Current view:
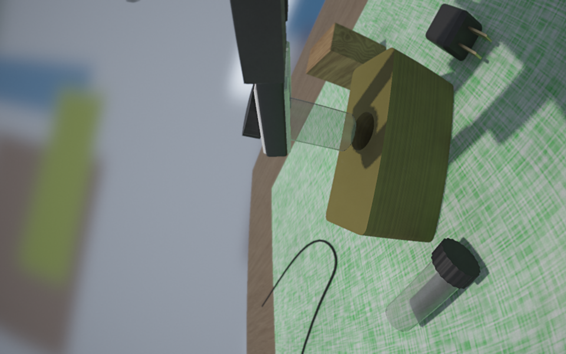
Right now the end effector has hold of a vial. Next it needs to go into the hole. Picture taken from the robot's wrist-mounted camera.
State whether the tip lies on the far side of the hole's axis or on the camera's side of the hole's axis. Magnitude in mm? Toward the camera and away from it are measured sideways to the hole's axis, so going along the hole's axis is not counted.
camera's side, 4.1 mm

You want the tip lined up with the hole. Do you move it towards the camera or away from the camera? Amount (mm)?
away, 4.1 mm
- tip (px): [347, 132]
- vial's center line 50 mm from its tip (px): [253, 110]
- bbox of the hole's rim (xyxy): [351, 111, 374, 150]
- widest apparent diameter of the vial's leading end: 35 px
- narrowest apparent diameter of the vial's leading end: 15 px
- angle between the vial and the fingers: 71°
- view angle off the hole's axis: 60°
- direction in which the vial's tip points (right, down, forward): [0.95, 0.17, 0.26]
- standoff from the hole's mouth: 10.7 mm
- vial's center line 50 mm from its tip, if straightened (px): [255, 105]
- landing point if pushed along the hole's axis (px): [363, 138]
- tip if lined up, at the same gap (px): [346, 125]
